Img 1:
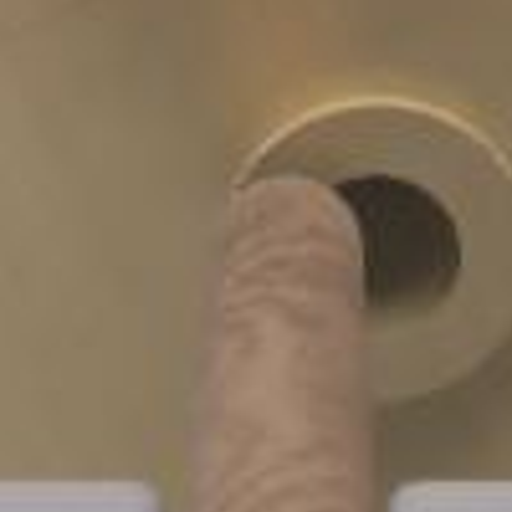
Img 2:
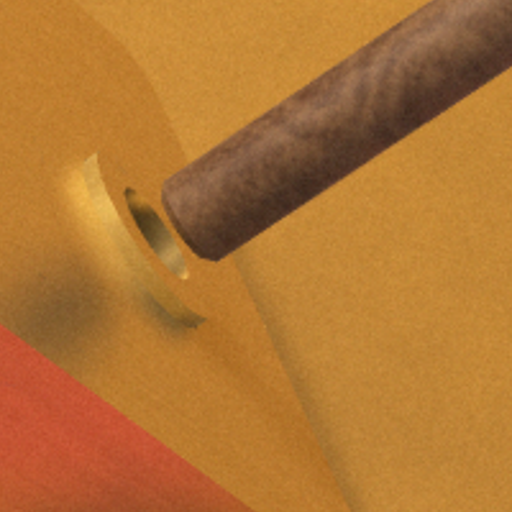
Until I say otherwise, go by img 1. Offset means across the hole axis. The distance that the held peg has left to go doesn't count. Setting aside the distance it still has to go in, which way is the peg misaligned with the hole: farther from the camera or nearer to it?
Nearer

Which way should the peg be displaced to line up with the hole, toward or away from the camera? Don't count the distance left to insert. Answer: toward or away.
away

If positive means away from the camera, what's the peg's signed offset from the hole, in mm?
-2.1 mm

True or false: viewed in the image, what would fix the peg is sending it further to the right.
True
